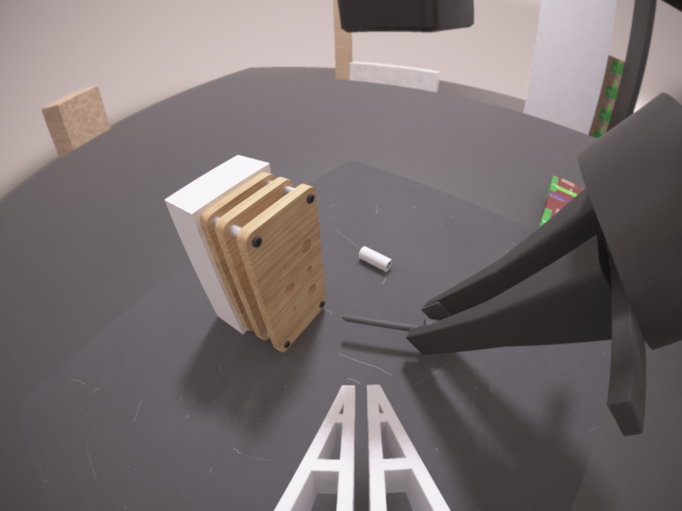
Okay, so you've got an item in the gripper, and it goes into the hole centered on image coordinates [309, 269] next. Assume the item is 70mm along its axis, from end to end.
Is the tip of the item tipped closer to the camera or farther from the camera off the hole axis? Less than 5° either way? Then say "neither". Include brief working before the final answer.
If it were straight, the item would be seen about 71° from end-on
It's seen about 82° from end-on
Its back end leans 82 - 71 = 11° farther from the camera, so its tip points closer to the camera
Answer: closer
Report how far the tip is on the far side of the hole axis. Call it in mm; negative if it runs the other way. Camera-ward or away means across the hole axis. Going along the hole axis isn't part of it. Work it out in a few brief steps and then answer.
Tip at (342, 317), hole at (309, 269)
Gap along the axis ≈ 20.4 mm
Pushed straight in, it lands at (314, 302)
Its miss has a component of 19.5 px farther from the camera
Scale that way ≈ 0.78 px/mm
Offset = 19.5 / 0.78 = 25.0 mm
Answer: 25.0
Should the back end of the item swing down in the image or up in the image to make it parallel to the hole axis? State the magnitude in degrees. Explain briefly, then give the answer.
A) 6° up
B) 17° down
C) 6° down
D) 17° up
Tip at (342, 317)
30 mm back along its center line: (393, 325)
If it were straight, that would be at (387, 339)
The difference has a component of 15.1 px up in the image
At about 1.75 px/mm, that's 15.1 / 1.75 = 8.6 mm
Its back end leans asin(8.6 / 30) = 17° that way, so its tip points down in the image
Answer: B
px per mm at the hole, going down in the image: 1.8
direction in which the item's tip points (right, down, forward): [-0.98, -0.14, 0.17]
